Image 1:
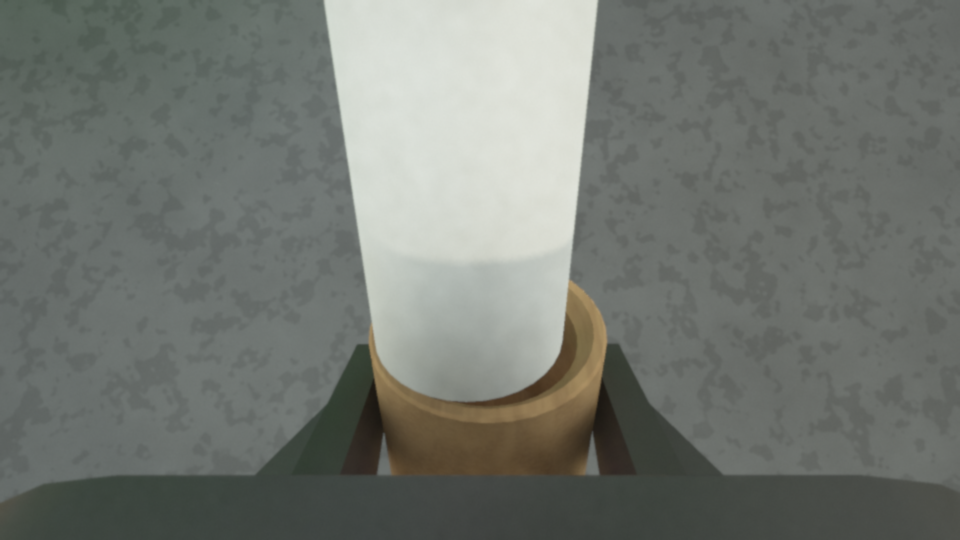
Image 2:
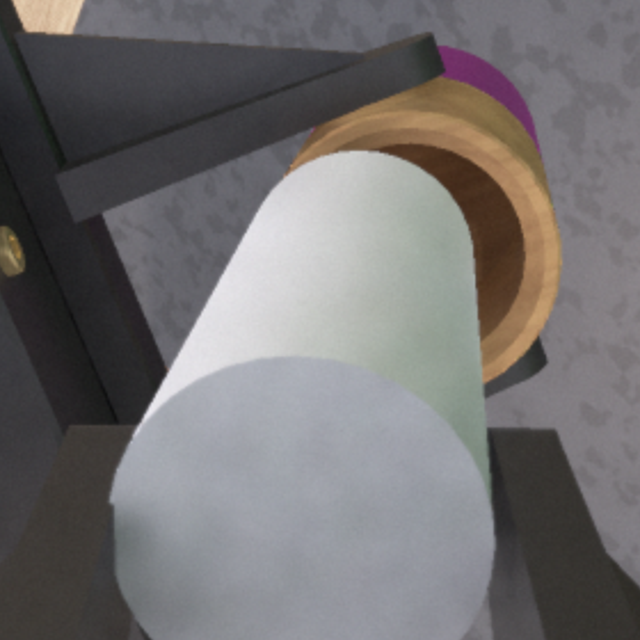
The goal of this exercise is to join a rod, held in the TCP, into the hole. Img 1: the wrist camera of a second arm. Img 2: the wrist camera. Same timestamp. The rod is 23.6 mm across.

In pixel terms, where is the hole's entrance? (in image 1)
(487, 325)
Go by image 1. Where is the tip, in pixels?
(468, 330)
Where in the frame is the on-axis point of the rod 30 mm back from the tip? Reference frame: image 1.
(463, 100)
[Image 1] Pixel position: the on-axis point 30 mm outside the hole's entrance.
(486, 116)
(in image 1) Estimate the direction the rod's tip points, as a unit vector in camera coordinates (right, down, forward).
[0.01, 0.80, 0.60]
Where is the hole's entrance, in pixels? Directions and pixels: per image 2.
(409, 261)
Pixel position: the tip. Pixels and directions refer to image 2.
(359, 262)
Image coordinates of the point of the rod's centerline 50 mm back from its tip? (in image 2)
(317, 458)
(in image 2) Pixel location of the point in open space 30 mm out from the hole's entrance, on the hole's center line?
(392, 356)
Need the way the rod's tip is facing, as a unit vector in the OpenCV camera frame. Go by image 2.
[0.07, -0.26, 0.96]
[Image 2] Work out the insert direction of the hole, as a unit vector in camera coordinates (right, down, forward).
[0.09, -0.26, 0.96]
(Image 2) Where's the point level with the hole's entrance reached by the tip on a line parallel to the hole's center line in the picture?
(362, 253)
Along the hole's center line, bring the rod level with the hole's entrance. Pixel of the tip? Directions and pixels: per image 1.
(469, 348)
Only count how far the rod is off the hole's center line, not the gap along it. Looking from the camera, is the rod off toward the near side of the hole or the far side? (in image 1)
Near side
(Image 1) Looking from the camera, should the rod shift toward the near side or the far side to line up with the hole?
Far side
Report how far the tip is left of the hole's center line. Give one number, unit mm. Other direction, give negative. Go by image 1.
2.5
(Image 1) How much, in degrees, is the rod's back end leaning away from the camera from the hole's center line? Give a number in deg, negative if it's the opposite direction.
1
